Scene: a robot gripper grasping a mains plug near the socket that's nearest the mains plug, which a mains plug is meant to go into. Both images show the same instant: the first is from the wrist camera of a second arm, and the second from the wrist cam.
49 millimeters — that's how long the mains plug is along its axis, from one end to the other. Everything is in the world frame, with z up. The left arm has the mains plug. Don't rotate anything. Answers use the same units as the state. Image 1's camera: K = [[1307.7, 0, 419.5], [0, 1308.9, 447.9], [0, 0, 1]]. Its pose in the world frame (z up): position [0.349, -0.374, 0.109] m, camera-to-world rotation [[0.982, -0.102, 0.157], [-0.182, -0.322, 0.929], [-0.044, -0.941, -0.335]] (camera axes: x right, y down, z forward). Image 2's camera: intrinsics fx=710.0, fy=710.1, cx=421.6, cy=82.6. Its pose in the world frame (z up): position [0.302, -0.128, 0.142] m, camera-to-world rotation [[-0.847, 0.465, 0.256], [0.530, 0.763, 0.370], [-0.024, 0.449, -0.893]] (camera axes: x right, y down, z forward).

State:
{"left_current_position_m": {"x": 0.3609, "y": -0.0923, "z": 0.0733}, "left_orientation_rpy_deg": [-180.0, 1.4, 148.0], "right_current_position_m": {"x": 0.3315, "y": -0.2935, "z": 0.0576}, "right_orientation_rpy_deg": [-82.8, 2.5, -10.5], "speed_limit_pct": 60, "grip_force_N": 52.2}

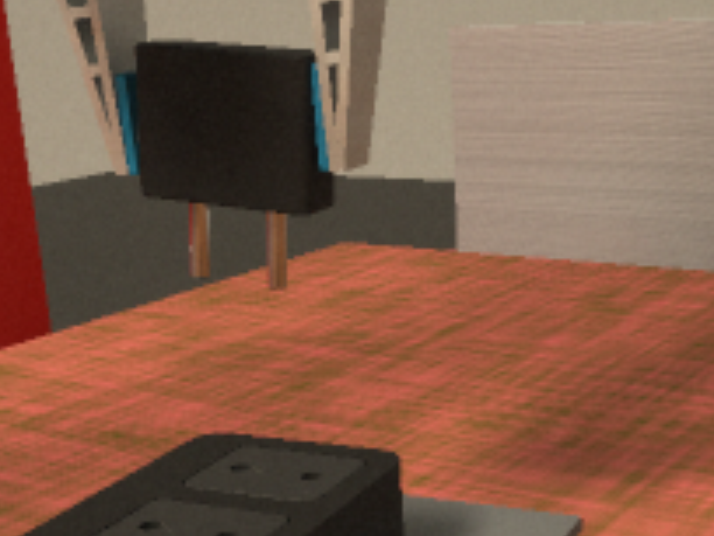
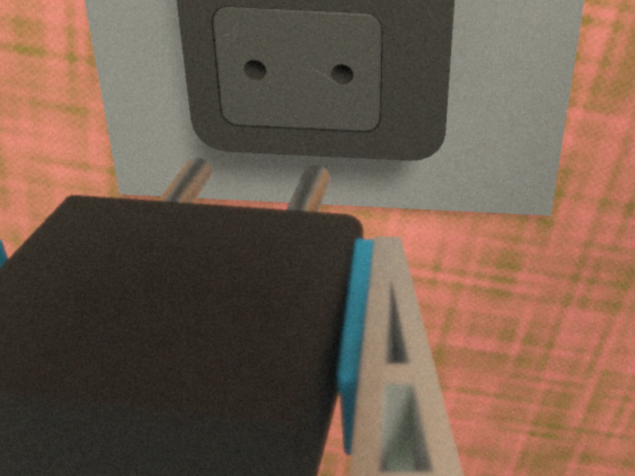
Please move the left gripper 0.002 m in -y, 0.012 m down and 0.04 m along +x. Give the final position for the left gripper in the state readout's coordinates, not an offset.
{"x": 0.4009, "y": -0.0943, "z": 0.0613}
